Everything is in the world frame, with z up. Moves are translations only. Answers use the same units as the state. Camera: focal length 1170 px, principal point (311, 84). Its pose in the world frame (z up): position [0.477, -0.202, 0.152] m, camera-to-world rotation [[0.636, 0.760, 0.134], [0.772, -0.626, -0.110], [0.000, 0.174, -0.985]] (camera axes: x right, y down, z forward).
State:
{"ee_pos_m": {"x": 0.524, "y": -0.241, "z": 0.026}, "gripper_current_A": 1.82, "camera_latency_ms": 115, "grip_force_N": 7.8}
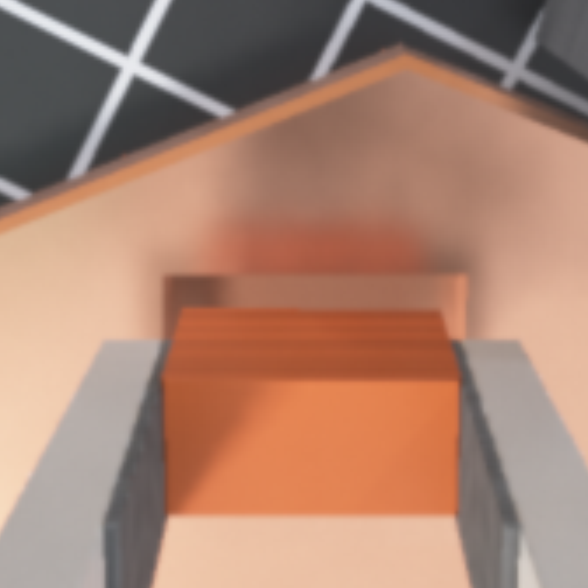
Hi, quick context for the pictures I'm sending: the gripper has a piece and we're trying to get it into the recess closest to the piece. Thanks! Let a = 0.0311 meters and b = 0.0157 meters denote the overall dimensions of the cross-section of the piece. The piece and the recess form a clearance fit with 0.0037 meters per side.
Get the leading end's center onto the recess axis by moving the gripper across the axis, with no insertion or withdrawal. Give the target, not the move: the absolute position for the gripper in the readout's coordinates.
{"x": 0.526, "y": -0.242, "z": 0.026}
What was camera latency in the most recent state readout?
115 ms
